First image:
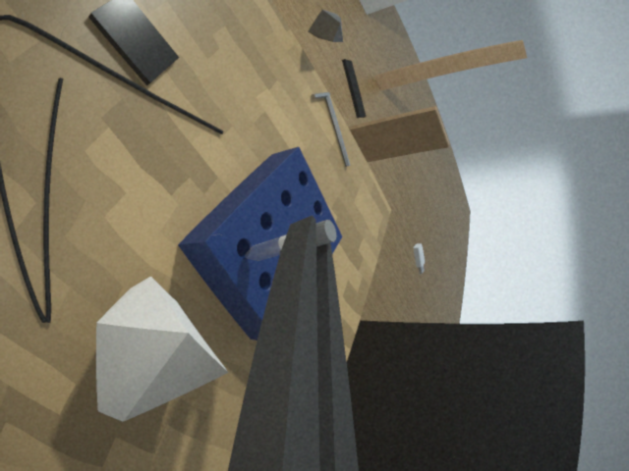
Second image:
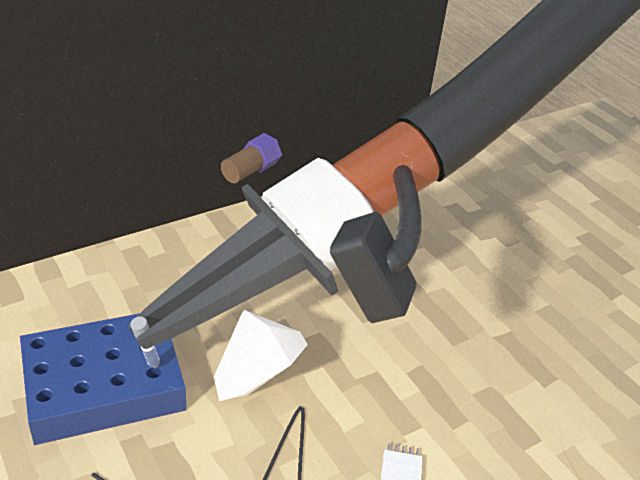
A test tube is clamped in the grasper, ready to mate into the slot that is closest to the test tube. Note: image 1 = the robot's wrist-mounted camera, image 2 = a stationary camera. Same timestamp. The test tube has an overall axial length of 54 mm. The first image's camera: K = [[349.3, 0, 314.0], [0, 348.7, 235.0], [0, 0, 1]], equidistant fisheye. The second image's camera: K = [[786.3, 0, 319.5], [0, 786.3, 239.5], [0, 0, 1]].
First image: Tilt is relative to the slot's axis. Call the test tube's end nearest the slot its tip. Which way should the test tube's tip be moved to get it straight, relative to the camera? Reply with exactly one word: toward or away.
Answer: away

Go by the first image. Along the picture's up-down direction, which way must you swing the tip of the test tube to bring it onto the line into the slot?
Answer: Upward

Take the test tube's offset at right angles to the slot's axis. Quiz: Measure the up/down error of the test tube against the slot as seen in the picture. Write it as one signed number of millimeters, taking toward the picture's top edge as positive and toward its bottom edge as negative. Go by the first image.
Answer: -4 mm

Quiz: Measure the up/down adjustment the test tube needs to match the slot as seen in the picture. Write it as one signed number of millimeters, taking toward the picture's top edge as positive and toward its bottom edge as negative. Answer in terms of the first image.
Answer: +4 mm
